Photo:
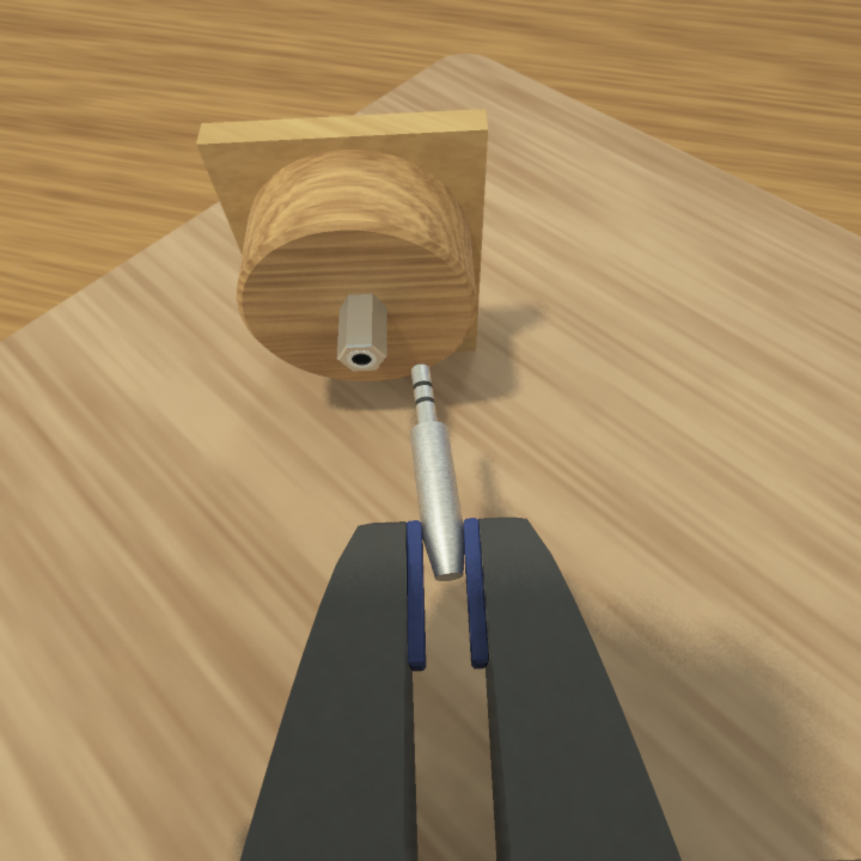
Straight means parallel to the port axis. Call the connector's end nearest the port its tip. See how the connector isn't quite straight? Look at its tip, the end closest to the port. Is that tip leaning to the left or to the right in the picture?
Left

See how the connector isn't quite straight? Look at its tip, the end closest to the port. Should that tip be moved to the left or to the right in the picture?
Right

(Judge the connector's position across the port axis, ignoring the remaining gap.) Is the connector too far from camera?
No

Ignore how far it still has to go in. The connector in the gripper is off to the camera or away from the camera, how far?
To the camera, 5.8 mm.

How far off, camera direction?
5.8 mm too close to the camera.

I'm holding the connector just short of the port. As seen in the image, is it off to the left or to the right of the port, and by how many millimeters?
To the right, 11.4 mm

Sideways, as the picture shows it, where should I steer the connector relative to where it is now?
Further left
